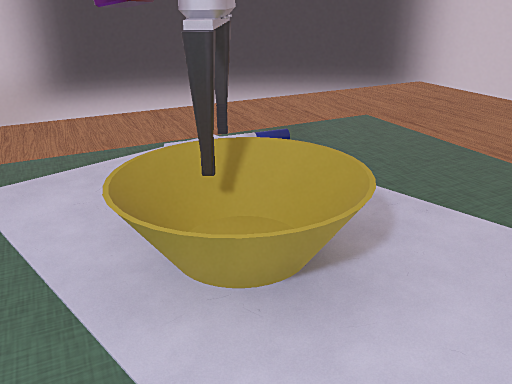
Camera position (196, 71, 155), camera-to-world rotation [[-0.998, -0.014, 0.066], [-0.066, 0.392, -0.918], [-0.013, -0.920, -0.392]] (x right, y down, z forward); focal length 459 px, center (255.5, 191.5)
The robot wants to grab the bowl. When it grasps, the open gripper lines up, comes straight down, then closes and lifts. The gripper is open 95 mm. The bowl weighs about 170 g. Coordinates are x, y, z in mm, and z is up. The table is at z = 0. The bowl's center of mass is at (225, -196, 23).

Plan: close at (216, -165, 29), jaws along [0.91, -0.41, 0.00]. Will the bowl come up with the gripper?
No.
